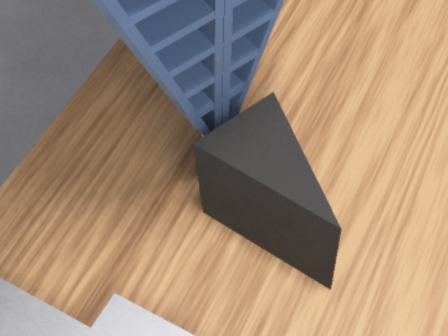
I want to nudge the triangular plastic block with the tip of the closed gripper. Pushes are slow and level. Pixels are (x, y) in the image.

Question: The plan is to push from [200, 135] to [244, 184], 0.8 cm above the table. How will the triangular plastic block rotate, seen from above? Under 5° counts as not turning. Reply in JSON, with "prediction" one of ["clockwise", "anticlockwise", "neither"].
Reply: {"prediction": "neither"}
